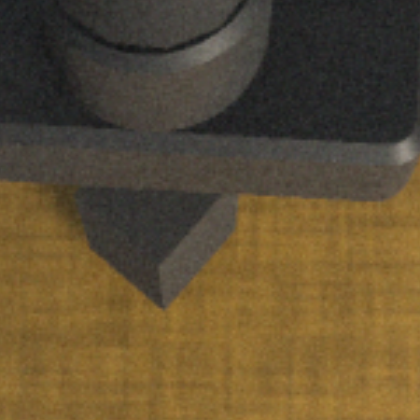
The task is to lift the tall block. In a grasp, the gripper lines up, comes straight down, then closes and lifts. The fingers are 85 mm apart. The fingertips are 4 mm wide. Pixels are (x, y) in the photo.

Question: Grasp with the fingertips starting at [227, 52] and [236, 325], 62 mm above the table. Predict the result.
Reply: It slips out of the fingers as they lift.
